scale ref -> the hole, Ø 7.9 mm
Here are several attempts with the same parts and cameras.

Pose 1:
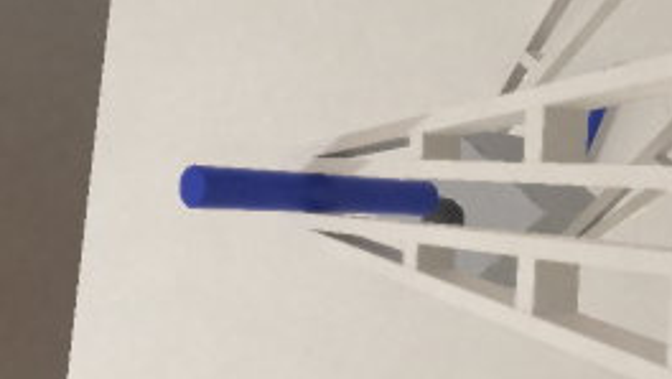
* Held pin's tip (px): [424, 198]

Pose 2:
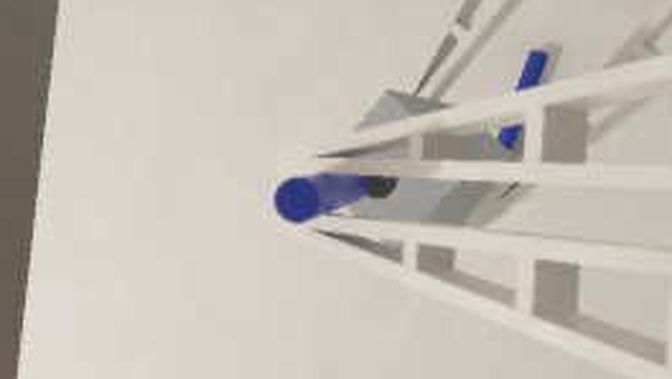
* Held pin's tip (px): [351, 186]

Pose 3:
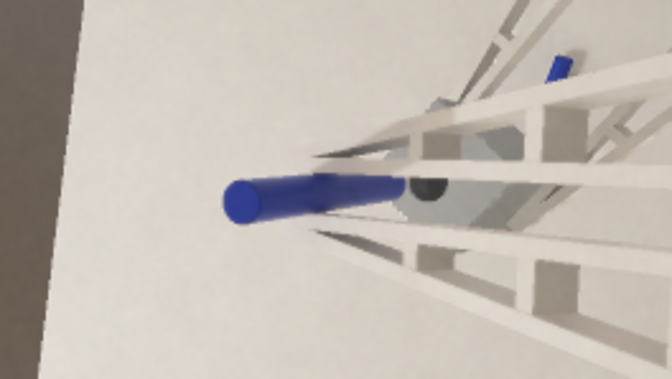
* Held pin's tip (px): [390, 184]

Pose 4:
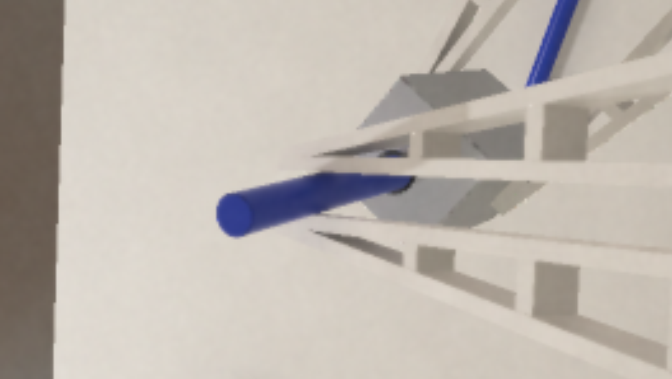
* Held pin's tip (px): [395, 172]

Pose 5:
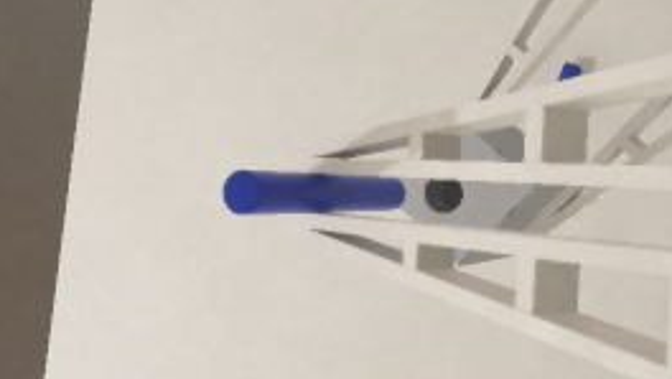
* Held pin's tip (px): [389, 193]

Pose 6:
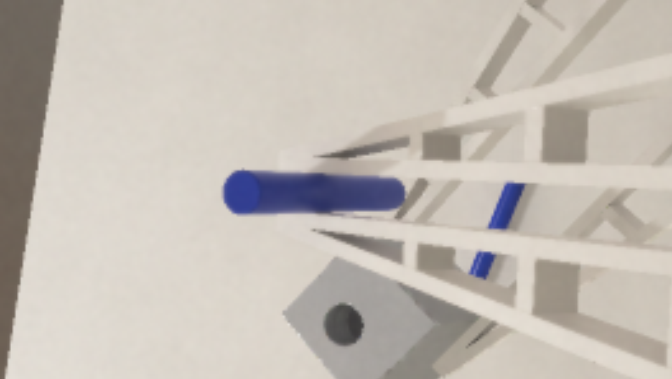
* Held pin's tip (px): [389, 193]

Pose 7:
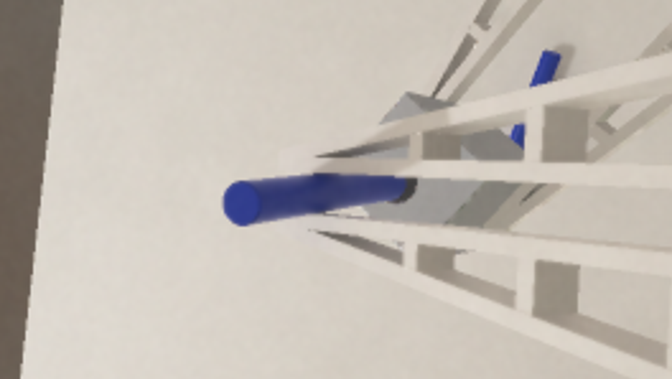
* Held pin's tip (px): [390, 183]
